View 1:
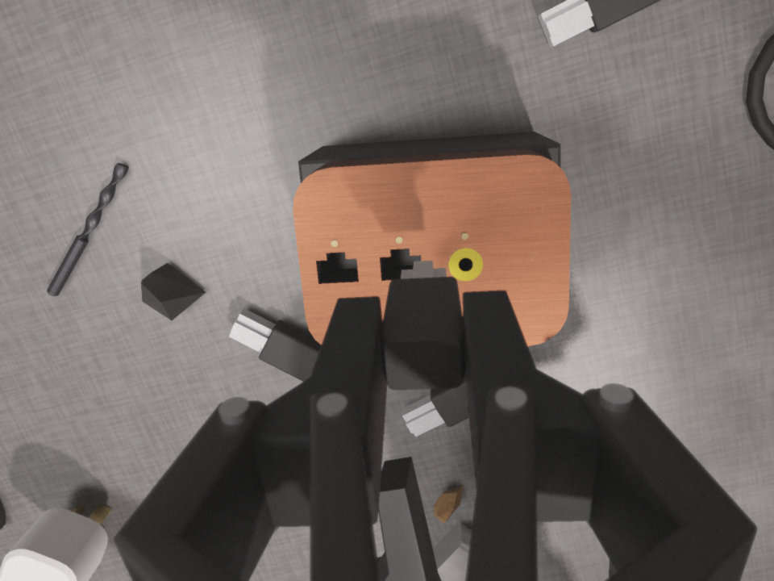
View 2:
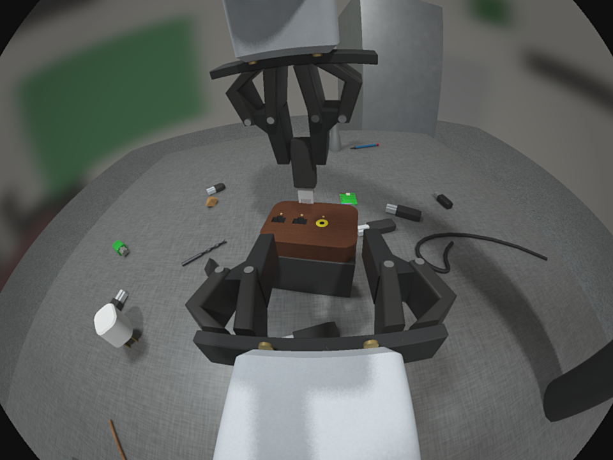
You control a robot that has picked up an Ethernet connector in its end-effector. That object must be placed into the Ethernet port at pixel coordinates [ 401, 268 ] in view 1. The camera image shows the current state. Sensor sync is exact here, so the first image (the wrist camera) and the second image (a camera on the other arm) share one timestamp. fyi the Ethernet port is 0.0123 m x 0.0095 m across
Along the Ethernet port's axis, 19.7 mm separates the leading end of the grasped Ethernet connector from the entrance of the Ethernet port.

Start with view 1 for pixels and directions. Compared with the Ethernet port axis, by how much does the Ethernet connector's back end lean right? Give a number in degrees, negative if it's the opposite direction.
0.1

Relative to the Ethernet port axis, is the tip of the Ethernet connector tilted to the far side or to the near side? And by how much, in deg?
0.5° to the near side

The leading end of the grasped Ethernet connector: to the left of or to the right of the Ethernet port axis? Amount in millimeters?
6.8 mm right

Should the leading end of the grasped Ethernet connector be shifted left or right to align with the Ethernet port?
left

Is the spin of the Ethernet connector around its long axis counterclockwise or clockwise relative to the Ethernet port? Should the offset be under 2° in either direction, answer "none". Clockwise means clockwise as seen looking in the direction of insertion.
none

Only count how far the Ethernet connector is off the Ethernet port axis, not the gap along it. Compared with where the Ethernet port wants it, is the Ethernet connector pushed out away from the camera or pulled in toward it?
Pulled in

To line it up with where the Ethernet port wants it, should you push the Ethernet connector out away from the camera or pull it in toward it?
Push out
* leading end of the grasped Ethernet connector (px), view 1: (424, 280)
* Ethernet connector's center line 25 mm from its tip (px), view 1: (423, 314)
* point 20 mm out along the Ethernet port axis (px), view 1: (398, 289)
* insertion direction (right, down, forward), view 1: [0.06, -0.32, 0.95]
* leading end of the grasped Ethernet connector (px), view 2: (306, 201)
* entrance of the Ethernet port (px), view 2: (299, 221)
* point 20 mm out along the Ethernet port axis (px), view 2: (297, 201)
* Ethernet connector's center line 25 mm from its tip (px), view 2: (304, 173)
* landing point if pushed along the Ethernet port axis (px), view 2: (308, 220)
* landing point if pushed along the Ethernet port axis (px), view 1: (424, 260)
